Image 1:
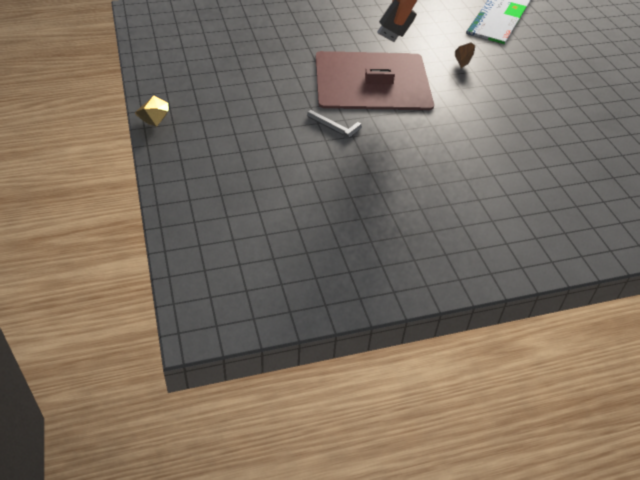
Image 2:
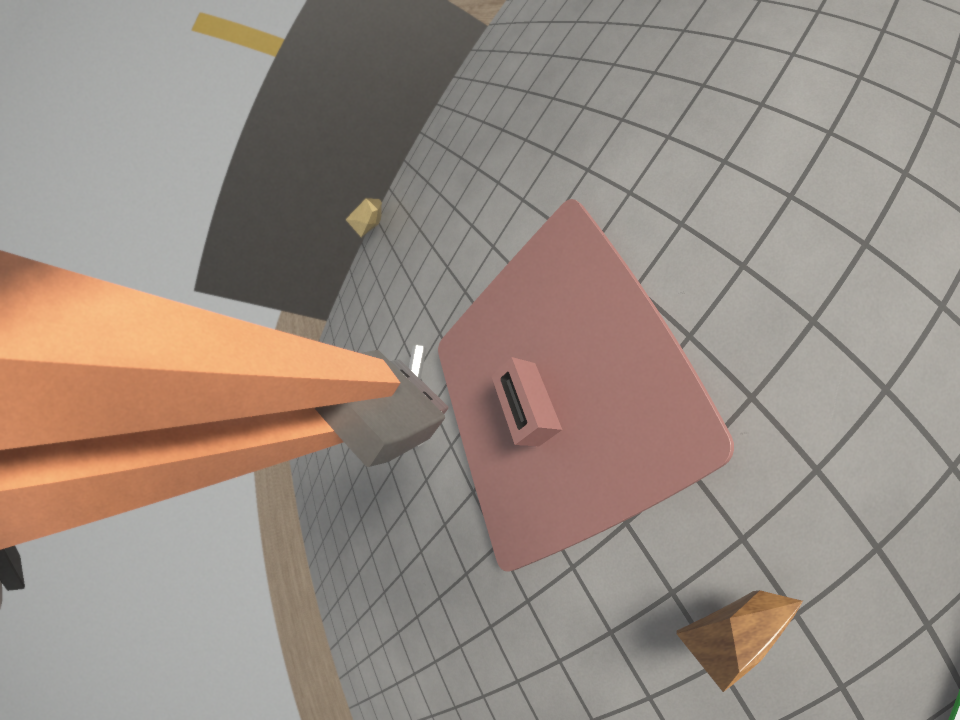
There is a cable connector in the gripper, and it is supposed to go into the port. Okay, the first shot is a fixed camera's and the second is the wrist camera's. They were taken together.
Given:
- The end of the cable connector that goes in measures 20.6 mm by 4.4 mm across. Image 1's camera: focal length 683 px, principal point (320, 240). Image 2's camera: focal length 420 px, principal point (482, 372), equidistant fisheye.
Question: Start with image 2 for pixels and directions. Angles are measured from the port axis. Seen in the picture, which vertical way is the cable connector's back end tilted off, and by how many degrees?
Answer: Down, 16°
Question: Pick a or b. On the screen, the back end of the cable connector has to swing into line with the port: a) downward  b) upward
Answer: b
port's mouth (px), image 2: (513, 400)
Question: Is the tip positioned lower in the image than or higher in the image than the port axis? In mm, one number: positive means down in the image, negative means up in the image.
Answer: 1.0
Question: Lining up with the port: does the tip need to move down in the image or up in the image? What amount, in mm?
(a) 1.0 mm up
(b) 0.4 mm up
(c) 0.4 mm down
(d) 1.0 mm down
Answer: a
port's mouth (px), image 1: (380, 70)
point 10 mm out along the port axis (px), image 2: (490, 396)
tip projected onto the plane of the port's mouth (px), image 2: (512, 402)
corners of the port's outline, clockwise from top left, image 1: (369, 68), (390, 69), (391, 72), (370, 71)
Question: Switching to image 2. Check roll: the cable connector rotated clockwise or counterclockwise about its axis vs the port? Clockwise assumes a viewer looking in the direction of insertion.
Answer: counterclockwise
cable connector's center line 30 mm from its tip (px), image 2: (348, 412)
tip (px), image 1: (385, 37)
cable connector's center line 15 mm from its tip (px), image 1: (394, 23)
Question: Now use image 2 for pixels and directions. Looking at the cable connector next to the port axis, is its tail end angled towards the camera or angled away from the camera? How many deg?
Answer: towards, 28°
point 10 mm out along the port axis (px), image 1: (381, 61)
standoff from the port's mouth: 36.0 mm
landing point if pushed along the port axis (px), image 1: (381, 70)
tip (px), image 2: (419, 387)
